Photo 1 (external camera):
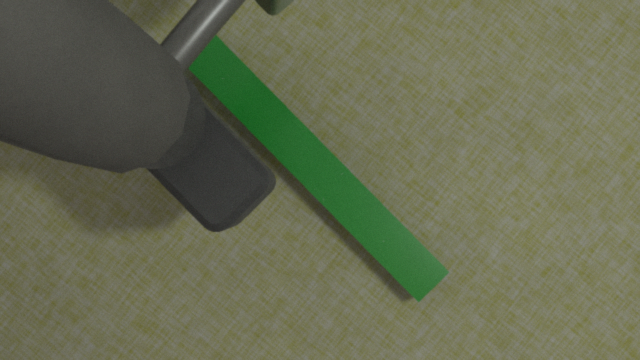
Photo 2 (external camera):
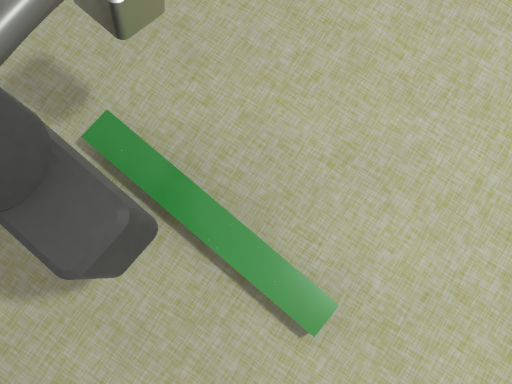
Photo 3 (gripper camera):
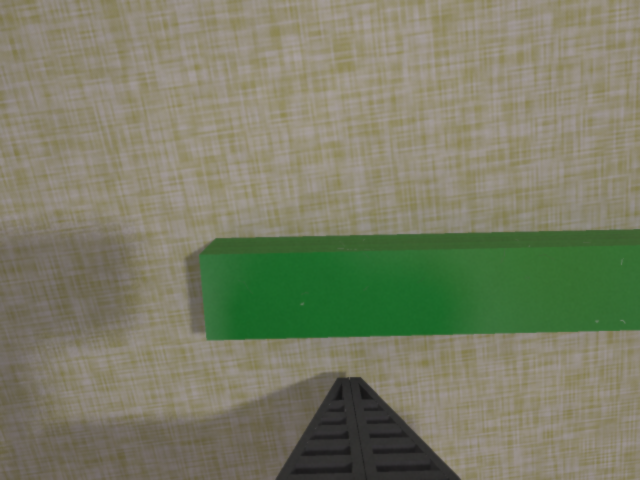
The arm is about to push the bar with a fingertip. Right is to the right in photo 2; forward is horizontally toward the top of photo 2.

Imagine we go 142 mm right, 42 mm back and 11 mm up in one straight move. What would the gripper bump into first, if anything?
The bar
